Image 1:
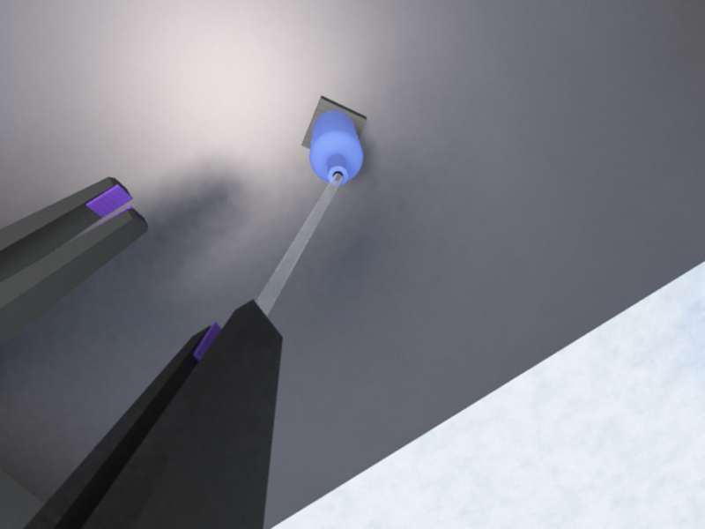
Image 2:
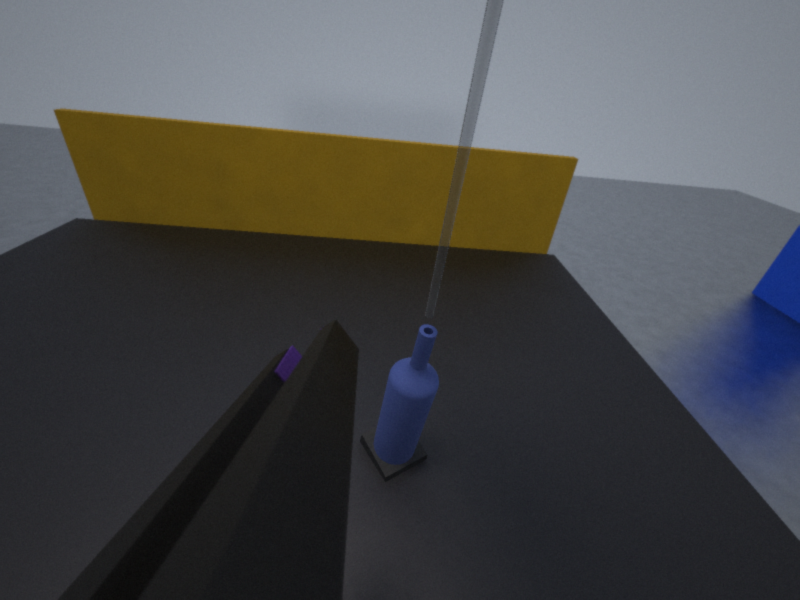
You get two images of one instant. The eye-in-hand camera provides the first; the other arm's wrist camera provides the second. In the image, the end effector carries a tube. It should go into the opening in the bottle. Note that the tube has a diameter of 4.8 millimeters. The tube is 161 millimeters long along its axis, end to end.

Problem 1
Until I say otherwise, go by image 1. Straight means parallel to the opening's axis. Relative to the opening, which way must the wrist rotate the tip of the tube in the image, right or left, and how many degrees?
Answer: Left, 11 degrees

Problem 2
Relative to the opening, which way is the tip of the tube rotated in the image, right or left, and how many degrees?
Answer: Right, 11 degrees

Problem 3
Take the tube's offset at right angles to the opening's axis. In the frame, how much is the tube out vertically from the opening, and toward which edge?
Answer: 2.2 mm, toward the top edge

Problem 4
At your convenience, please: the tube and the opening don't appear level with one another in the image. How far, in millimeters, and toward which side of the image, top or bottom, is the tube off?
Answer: Toward the top, 2.2 mm
